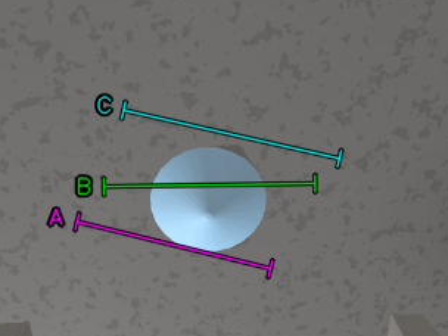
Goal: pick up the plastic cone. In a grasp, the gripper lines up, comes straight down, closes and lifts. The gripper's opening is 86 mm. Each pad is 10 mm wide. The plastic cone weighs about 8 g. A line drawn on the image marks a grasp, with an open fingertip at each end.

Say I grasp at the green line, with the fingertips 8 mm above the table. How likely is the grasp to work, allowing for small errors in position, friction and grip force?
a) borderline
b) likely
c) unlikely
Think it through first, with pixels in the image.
Open fingertips: (103, 186) and (315, 183)
Way in: clear.
The fingers overlap it by 2 mm from their tips.
They meet a corner or a slope.
That's too steep for friction to hold.
Answer: c
